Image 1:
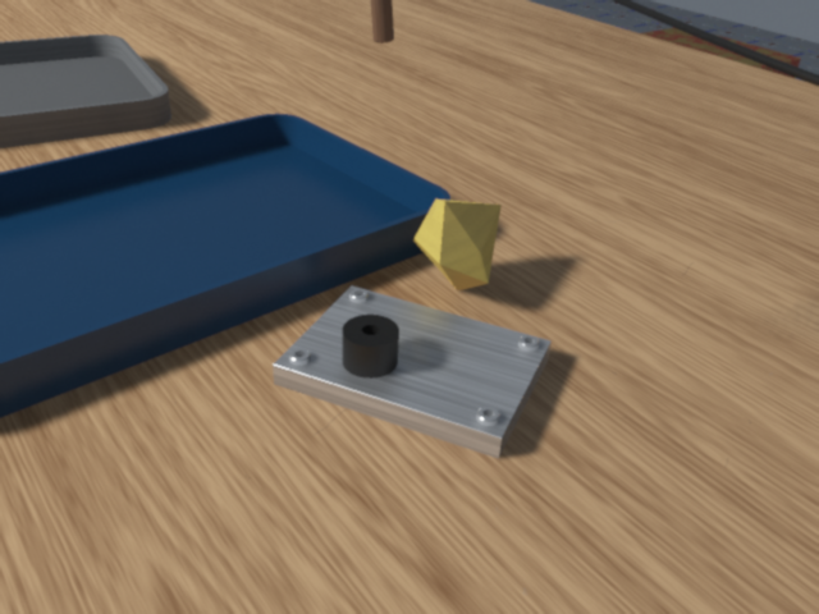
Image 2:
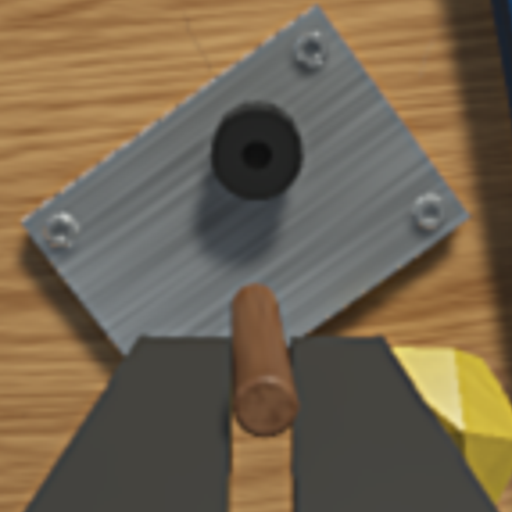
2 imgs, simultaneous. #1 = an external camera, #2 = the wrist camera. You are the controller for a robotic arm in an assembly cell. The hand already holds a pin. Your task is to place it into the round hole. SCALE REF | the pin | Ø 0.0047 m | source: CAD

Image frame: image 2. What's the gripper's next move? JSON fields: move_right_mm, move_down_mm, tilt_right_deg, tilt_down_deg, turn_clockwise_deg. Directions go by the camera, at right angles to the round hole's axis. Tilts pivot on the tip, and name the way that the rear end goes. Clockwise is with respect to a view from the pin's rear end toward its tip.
{"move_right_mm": -0.1, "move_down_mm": -1.6, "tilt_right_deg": -2, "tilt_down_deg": 5, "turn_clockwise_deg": 0}
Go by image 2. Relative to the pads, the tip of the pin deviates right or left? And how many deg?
Left, 1.7°
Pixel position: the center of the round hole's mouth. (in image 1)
[370, 329]
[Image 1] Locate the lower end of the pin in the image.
[383, 40]
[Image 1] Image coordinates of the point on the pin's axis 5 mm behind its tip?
[382, 17]
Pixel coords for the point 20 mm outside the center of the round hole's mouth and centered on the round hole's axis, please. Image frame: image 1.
[372, 266]
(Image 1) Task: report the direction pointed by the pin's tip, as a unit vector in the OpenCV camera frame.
[0.05, 0.83, 0.56]
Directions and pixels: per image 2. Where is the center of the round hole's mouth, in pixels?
[256, 155]
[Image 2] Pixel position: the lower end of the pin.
[254, 305]
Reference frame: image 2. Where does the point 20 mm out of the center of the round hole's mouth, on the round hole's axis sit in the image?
[256, 178]
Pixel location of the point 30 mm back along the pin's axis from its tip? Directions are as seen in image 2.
[264, 392]
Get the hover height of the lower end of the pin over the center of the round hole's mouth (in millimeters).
77 mm
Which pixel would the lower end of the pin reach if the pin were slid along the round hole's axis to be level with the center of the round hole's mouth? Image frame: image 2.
[257, 165]
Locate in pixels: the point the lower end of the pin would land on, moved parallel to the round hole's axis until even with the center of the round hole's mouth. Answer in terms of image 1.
[375, 328]
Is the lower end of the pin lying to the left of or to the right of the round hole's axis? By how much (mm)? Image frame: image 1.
Right, 1 mm
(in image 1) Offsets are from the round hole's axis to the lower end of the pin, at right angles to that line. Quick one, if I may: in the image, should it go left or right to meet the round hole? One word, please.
left
